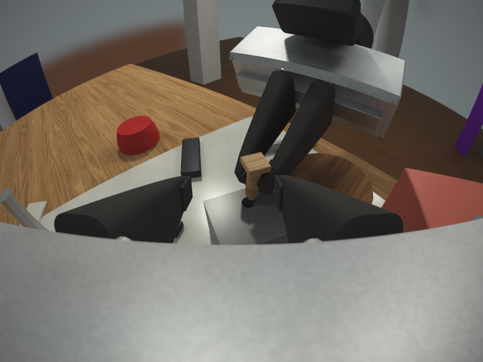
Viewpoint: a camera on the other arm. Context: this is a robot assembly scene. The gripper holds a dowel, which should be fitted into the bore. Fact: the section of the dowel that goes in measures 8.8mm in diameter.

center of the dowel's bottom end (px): (251,197)
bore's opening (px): (248,202)
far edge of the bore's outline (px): (248,196)
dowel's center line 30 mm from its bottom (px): (255,164)
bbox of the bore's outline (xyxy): [241, 196, 255, 207]
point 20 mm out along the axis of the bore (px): (249,180)
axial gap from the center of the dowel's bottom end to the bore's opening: 2.0 mm
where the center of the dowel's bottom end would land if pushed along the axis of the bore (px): (251,199)
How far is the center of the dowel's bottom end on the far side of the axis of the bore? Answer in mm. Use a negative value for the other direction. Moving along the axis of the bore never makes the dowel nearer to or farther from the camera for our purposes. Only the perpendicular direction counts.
2.3
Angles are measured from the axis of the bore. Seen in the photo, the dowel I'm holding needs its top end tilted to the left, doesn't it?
Yes
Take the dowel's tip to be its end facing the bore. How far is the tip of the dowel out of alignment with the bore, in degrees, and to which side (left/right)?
3 degrees, left
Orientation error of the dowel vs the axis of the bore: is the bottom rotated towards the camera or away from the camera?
away
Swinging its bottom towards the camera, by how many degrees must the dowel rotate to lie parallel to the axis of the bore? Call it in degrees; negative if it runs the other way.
2
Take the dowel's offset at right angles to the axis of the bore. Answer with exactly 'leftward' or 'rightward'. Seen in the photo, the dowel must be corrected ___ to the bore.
leftward
